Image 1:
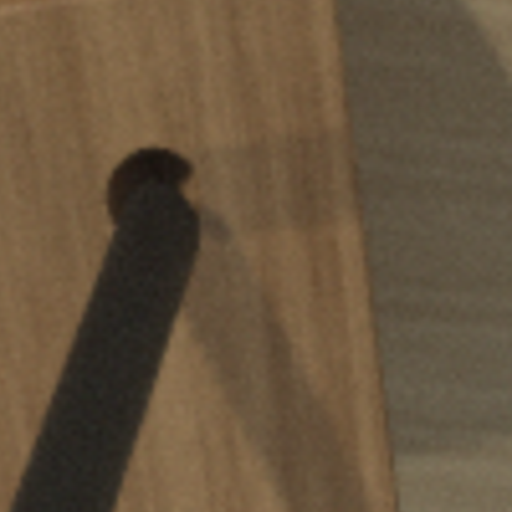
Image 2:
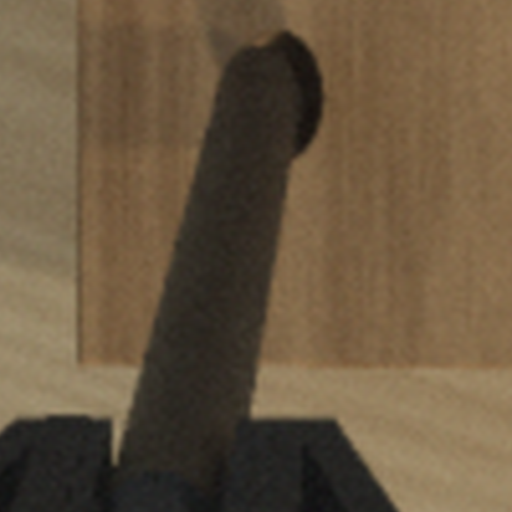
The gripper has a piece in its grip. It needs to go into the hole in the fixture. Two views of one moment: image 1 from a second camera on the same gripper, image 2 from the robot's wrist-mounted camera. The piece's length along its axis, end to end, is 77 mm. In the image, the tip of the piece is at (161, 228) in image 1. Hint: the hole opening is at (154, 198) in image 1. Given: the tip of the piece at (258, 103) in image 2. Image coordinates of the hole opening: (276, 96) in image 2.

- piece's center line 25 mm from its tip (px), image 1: (83, 450)
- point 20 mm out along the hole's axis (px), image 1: (187, 404)
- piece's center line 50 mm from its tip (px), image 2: (203, 355)
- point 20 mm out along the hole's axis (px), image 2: (169, 120)
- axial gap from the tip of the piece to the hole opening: 3.3 mm
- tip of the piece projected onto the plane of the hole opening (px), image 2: (274, 99)
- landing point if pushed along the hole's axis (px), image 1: (155, 196)
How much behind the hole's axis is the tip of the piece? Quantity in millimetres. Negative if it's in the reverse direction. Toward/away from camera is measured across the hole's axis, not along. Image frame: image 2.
0.1
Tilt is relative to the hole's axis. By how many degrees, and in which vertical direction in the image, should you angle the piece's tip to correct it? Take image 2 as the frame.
12° down
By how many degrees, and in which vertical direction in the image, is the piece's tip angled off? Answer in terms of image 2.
12° up
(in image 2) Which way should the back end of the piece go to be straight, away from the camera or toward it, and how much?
Away from the camera, 12 degrees.
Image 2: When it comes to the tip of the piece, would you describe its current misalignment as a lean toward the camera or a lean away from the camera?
Away
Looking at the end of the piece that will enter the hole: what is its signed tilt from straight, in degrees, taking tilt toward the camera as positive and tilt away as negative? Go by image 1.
-9°
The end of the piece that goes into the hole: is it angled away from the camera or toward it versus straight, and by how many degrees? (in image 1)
Away from the camera, 9°
